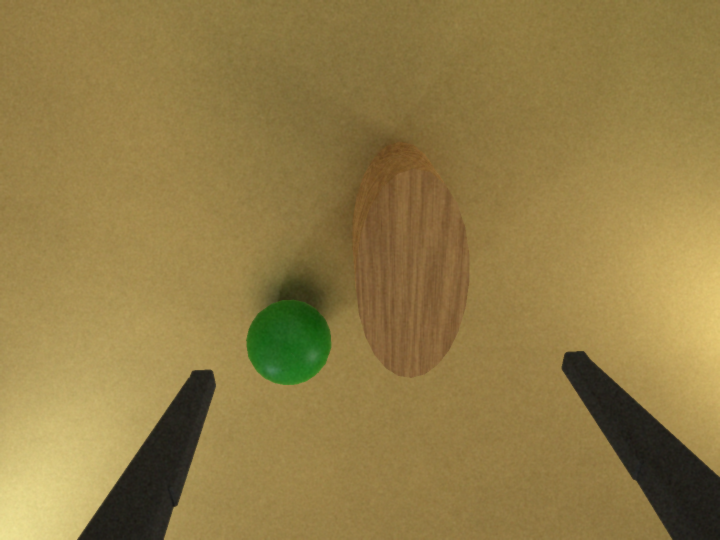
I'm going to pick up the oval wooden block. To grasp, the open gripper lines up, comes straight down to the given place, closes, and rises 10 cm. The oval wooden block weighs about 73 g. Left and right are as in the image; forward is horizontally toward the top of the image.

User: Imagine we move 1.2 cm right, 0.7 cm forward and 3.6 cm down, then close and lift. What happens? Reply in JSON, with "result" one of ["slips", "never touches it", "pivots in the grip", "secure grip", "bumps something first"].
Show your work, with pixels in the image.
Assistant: Open fingertips: [265, 298] and [557, 284]
Their height above the table: 4.4 cm
Way in: clear.
Between the pads: nothing. They close 0.4 cm short of it.
Answer: {"result": "never touches it"}
